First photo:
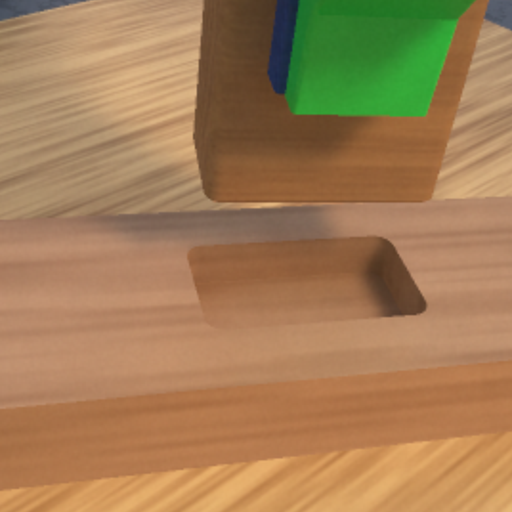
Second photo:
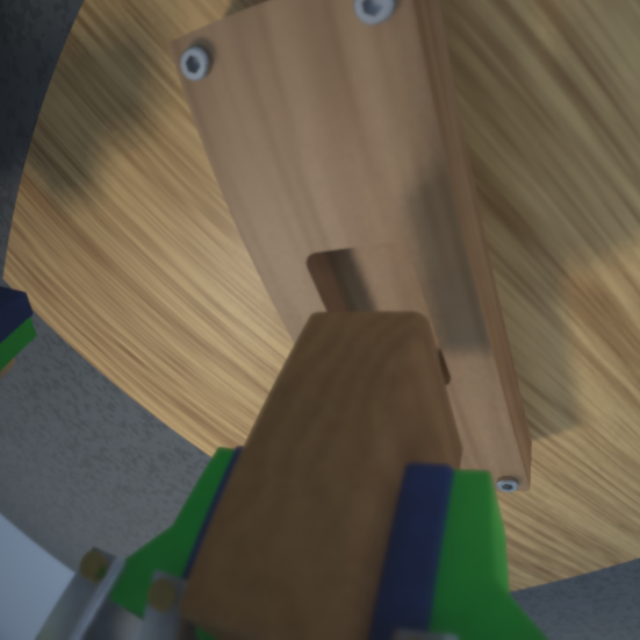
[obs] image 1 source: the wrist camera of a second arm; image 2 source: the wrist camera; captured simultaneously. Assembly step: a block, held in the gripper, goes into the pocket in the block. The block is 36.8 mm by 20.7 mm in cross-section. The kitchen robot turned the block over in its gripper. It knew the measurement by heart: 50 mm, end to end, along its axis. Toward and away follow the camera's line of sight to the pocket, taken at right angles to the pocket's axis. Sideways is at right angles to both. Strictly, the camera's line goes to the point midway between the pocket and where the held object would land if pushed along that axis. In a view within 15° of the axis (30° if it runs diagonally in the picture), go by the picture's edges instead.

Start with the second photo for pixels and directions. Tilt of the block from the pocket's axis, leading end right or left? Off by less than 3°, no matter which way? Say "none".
none
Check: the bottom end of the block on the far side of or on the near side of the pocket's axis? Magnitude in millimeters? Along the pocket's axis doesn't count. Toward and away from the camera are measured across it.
near side, 3.5 mm
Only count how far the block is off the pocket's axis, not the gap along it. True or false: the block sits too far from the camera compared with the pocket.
False
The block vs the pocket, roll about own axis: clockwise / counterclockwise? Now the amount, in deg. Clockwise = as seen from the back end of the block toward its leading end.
clockwise, 4.3°
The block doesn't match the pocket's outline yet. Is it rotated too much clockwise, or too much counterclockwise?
It's rotated too much clockwise.
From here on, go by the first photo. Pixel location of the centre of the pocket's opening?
(305, 279)
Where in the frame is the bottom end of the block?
(309, 167)
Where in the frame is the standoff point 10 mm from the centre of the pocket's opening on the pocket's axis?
(314, 231)
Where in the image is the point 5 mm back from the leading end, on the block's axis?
(314, 141)
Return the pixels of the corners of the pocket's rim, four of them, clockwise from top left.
(184, 246), (387, 235), (432, 313), (207, 331)
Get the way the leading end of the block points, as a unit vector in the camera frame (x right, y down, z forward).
[-0.11, 0.76, 0.64]
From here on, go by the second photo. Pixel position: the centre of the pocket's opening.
(381, 325)
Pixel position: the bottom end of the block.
(392, 390)
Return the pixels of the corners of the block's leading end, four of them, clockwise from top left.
(310, 312), (424, 311), (461, 450), (370, 446)
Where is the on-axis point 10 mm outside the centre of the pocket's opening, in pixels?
(368, 360)
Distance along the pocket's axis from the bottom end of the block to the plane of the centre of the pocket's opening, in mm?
18.0 mm
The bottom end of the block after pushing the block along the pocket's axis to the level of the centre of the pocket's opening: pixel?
(412, 323)
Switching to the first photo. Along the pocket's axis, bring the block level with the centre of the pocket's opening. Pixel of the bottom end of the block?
(295, 254)
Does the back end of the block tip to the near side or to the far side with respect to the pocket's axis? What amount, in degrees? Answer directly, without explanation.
near side, 1.4°
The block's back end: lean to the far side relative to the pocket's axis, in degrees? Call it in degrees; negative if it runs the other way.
-1.4
